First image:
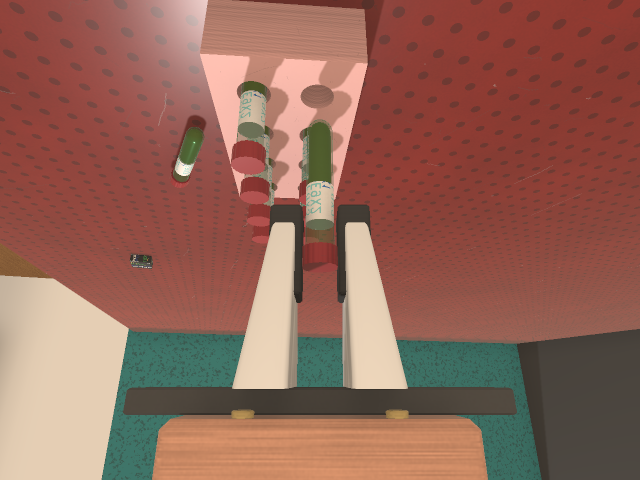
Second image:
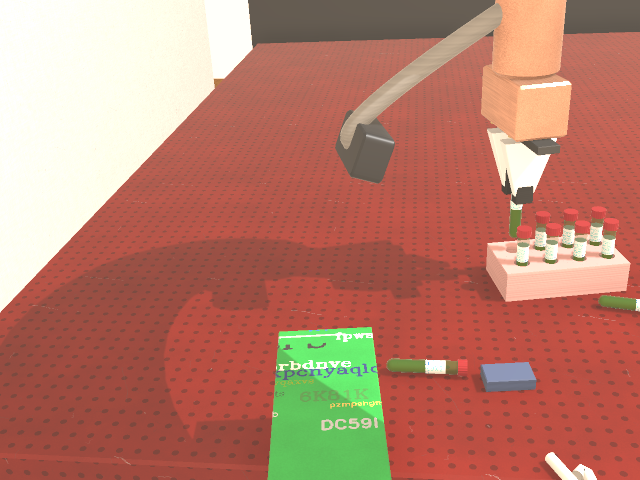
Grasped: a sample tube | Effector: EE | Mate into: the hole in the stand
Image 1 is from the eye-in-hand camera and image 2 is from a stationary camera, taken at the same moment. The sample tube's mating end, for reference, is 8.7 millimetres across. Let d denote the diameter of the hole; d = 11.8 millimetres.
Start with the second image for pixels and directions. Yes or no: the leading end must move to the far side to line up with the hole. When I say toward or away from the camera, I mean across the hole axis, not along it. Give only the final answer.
no
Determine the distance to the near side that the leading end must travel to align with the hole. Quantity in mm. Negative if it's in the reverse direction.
1.2
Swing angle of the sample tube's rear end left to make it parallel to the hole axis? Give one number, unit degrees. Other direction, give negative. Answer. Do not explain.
0
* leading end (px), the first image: (319, 122)
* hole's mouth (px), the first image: (317, 97)
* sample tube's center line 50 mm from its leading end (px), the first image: (319, 261)
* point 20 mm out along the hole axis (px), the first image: (317, 145)
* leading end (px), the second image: (514, 237)
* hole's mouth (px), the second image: (512, 249)
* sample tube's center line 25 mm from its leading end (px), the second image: (516, 208)
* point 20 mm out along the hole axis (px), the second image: (514, 226)
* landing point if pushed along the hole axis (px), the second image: (513, 249)
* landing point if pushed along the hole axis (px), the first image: (319, 98)
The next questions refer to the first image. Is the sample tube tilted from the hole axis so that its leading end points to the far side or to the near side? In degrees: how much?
0°
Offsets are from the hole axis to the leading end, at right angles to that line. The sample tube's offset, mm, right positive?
0.9 mm
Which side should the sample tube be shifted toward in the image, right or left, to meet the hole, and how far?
Left, 0.9 mm
